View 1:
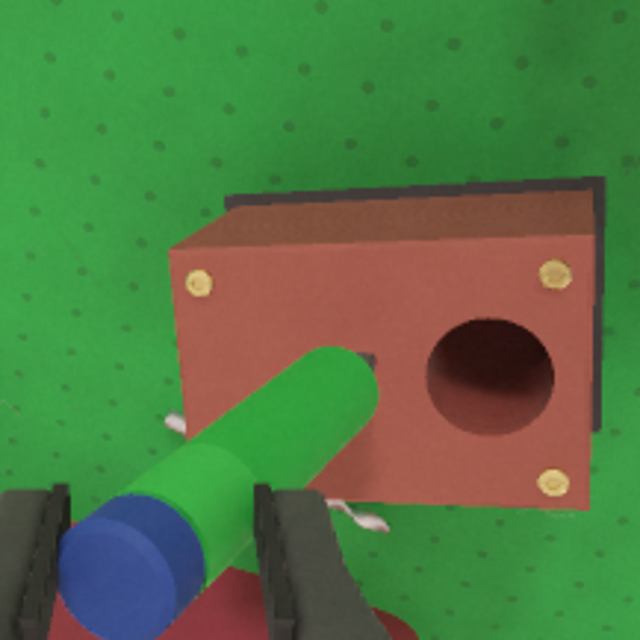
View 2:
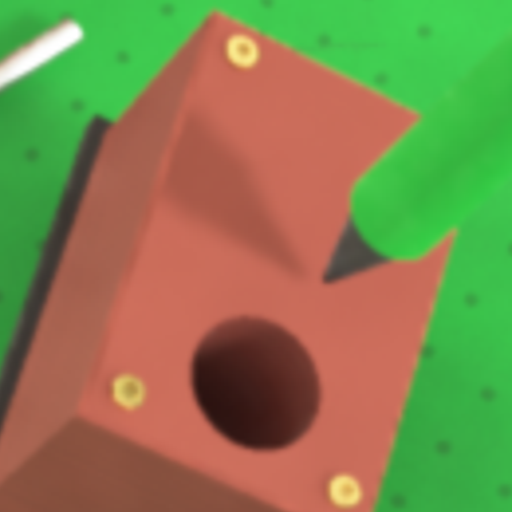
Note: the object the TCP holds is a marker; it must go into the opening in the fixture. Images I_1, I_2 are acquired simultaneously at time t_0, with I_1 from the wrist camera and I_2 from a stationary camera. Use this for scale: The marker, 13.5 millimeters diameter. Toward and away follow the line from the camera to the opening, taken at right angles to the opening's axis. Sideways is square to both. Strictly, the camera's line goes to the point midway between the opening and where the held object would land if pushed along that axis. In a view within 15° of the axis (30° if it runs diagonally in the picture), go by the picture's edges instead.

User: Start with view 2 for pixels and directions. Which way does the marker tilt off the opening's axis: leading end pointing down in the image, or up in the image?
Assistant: Down
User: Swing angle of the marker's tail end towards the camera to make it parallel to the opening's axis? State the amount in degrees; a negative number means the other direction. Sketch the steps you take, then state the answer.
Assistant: Leading end at (326, 279)
30 mm back along its center line: (437, 174)
If it were straight, that would be at (425, 196)
The difference has a component of 24.3 px farther from the camera
At about 6.31 px/mm, that's 24.3 / 6.31 = 3.9 mm
Its tail end leans asin(3.9 / 30) = 7° that way, so its leading end points closer to the camera
So: 7
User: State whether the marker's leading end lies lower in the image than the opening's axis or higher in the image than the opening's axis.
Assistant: Higher
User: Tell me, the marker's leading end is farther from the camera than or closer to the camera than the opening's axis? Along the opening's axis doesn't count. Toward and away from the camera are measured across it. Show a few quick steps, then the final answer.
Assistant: View 2: leading end at (326, 279), opening at (256, 383)
View 1: leading end at (371, 357), opening at (488, 378)
Let g be the gap along the axis, d the offset away from view 2's camera, and s the offset downward in view 2
s ≈ -5.0 mm
In view 2 it looks 16.5 mm out along the axis: 0.52 g + 0.86 d + 0.01 s = 16.5
In view 1 it looks -18.3 mm across the axis (right is positive): -0.96 d + 0.29 s = -18.3
Solving: g = 2.8 mm, d = 17.6 mm
So: Farther
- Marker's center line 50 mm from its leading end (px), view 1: (251, 461)
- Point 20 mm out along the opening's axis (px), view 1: (478, 420)
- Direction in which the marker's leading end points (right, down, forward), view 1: [0.44, -0.30, 0.85]
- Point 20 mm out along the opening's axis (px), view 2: (318, 333)
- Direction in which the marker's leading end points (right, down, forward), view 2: [-0.42, 0.33, 0.85]
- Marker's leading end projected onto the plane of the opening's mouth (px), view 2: (317, 287)
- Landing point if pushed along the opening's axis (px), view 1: (374, 352)
